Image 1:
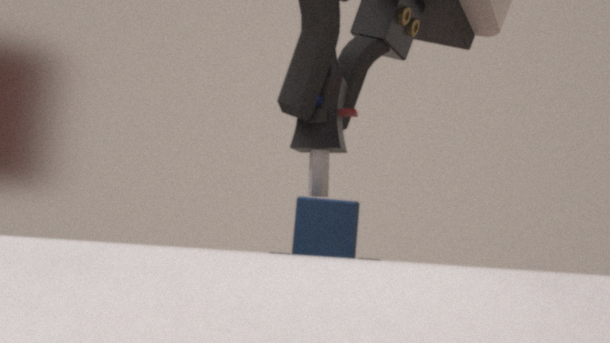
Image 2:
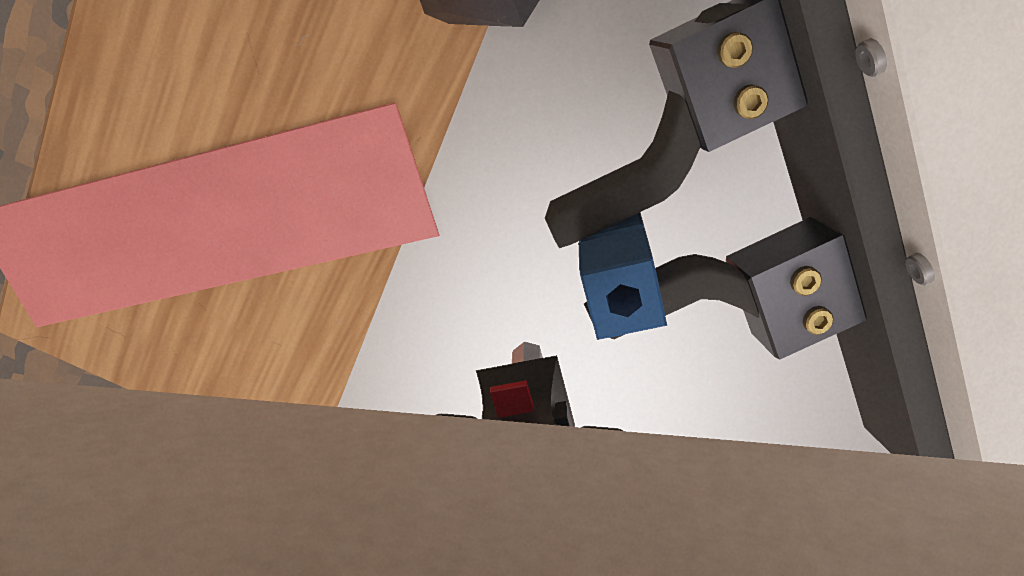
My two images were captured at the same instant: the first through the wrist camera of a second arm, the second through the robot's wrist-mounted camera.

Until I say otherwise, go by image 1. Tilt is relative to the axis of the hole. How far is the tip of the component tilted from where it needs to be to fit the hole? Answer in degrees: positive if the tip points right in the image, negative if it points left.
+3°
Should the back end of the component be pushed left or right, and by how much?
Right, 3°
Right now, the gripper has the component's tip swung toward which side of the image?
Right
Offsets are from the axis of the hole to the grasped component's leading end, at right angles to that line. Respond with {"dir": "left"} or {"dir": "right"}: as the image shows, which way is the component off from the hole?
{"dir": "left"}
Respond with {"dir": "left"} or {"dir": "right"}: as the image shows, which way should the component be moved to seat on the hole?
{"dir": "right"}
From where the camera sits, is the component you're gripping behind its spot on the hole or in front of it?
Behind
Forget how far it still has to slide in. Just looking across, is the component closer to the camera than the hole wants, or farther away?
farther away
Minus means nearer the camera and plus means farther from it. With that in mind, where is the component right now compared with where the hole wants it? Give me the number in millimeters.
+16.3 mm
